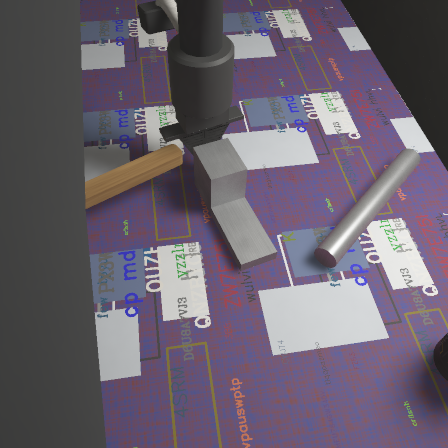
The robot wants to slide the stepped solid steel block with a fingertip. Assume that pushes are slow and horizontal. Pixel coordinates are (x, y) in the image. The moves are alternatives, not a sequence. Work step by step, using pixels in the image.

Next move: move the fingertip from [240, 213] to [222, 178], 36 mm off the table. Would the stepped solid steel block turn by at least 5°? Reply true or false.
Center of mass: [225, 190]
The line of the push goes through the center of mass.
That leaves almost no lever to turn it.
Answer: false

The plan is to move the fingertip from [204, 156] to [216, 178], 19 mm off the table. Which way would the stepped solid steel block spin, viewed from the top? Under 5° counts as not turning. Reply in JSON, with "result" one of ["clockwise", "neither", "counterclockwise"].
Center of mass: [225, 190]
The line of the push goes through the center of mass.
That leaves almost no lever to turn it.
Answer: {"result": "neither"}

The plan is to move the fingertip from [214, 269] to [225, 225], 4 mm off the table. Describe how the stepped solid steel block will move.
Center of mass: [225, 190]
Looking along the push, its line passes 8 mm right of the center of mass.
Pushing on the right turns it counterclockwise.
Answer: It slides, and turns counterclockwise by about 15° (seen from above).
